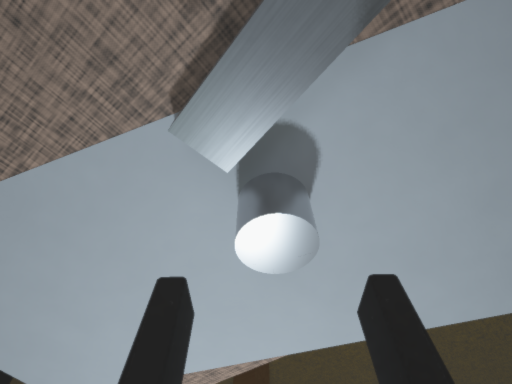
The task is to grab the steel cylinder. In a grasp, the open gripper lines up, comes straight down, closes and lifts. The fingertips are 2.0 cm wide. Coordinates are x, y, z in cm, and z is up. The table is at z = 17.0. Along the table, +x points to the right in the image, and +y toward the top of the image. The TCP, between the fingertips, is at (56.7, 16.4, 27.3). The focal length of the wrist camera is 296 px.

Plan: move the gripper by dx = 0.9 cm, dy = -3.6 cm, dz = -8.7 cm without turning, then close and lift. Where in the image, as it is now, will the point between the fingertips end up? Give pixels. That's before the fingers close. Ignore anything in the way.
(279, 216)

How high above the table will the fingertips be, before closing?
1.6 cm

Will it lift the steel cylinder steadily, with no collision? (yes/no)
yes
